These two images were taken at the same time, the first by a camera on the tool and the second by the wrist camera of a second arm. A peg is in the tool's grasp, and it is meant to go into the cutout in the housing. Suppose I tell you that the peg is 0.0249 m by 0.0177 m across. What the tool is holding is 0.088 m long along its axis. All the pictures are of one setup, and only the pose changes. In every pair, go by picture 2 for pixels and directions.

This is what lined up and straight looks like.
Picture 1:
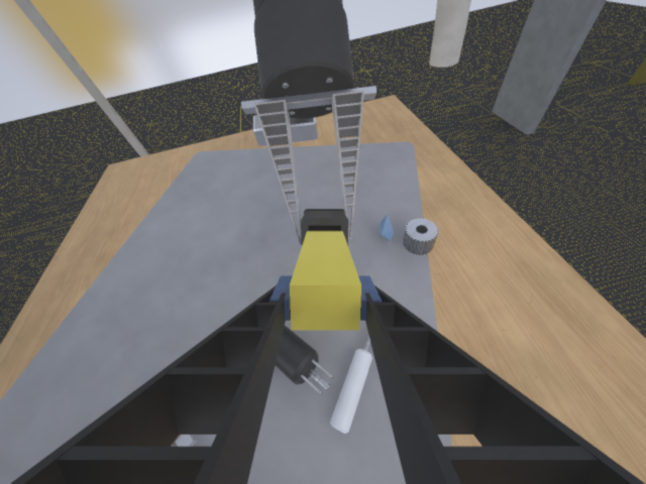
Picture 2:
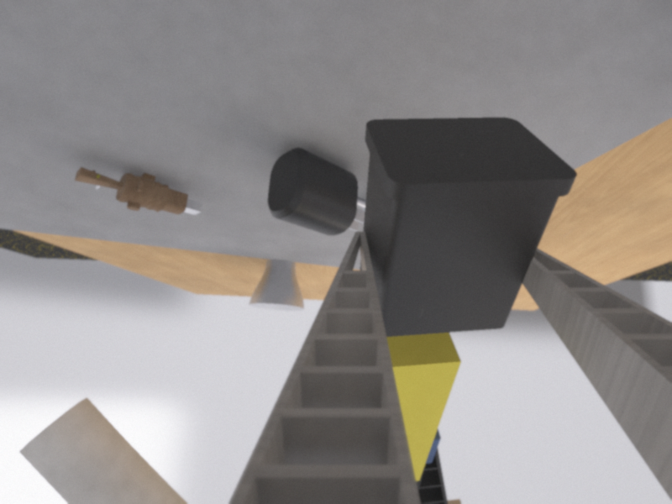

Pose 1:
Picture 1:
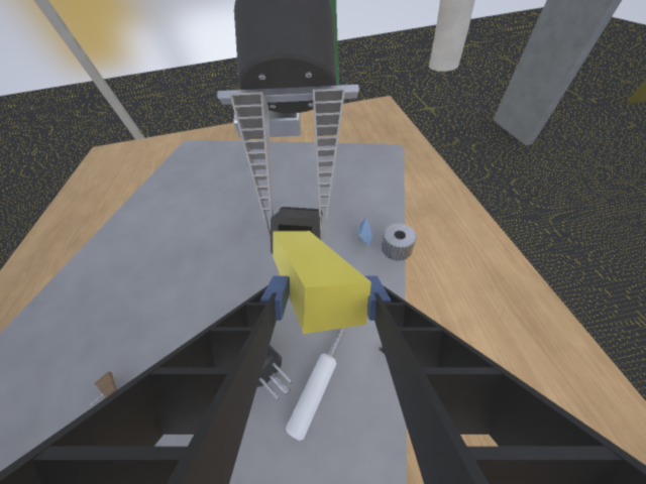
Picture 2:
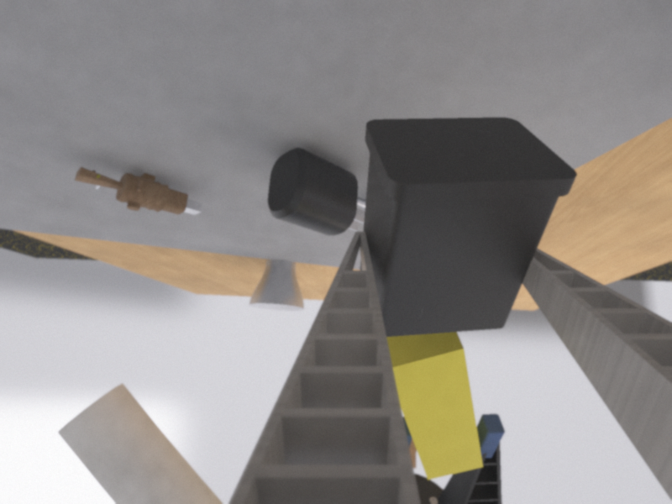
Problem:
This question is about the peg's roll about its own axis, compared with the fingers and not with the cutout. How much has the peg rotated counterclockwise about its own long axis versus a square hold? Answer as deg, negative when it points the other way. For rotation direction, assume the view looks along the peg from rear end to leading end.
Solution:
-3
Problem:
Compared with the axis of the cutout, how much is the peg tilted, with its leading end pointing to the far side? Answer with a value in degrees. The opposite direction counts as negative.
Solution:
-7
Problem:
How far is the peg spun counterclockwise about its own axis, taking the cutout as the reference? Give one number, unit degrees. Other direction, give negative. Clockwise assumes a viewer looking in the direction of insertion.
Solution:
0
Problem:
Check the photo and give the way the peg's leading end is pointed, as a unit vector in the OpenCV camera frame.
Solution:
[-0.28, -0.73, -0.62]

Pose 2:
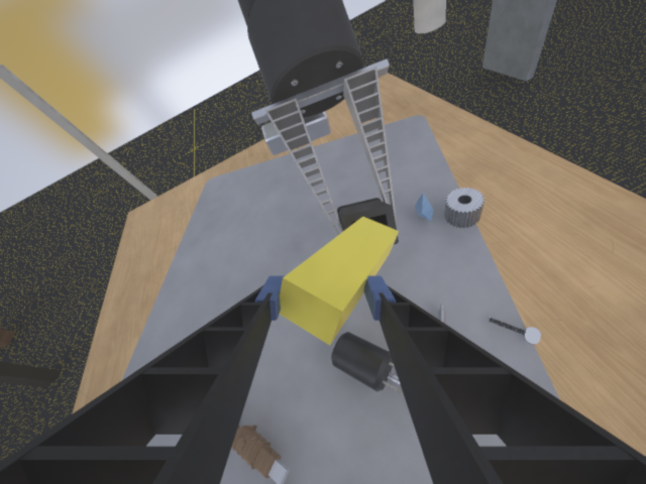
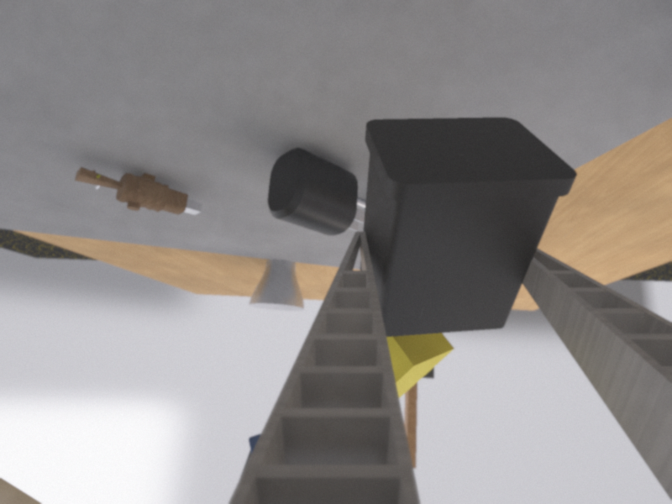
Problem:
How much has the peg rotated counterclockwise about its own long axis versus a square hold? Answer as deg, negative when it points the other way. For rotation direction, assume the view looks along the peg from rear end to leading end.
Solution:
-15
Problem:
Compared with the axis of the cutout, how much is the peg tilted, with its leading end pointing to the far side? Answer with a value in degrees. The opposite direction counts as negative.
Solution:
12
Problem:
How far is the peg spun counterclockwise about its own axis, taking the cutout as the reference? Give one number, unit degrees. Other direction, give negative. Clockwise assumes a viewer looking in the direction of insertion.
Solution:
-30
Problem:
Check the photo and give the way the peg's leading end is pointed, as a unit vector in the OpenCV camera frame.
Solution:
[0.50, -0.70, -0.51]

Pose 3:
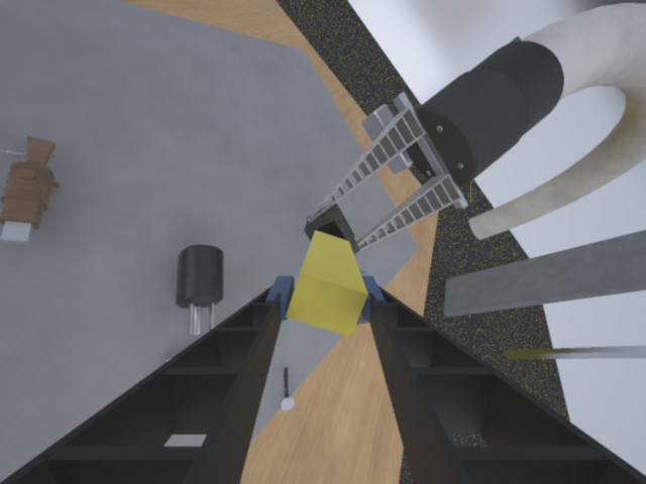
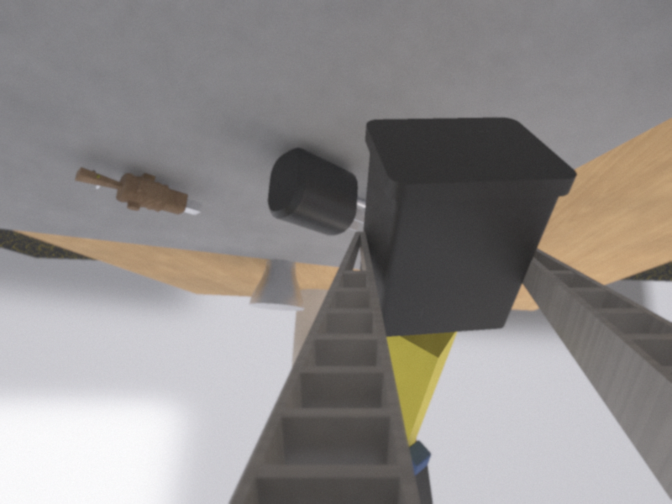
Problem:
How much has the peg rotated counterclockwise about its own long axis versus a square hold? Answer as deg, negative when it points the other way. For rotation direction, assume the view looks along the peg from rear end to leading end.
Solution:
-18
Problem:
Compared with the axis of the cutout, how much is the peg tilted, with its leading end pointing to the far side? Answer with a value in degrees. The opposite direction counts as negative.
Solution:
1
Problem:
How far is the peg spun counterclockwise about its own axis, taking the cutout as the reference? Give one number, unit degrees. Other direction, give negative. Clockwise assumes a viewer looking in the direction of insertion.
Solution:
42
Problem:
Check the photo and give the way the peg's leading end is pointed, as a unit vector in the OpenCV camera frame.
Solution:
[0.07, -0.78, -0.63]

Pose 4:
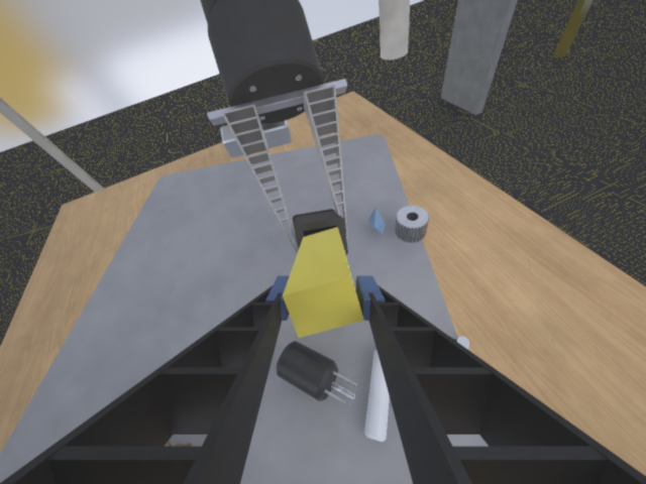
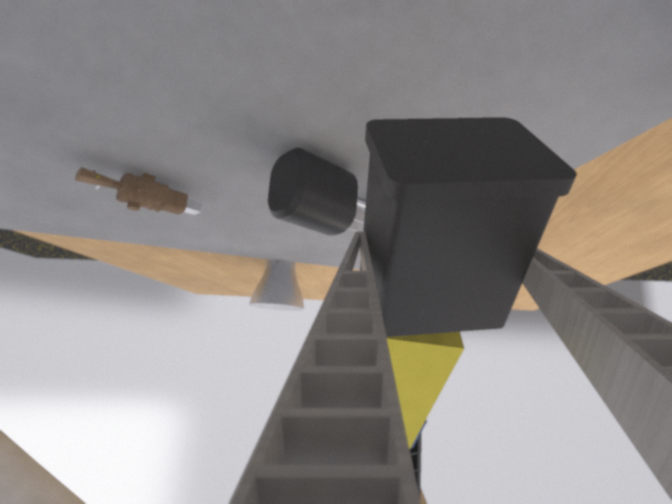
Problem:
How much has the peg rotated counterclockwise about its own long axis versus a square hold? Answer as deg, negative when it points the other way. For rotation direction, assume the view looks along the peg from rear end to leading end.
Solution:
17
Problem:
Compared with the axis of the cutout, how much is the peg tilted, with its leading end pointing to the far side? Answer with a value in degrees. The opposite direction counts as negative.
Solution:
3
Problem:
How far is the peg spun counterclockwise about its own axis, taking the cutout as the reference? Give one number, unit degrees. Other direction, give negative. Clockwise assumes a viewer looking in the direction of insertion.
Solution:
8
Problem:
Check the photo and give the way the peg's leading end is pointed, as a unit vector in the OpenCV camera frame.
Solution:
[0.15, -0.77, -0.62]
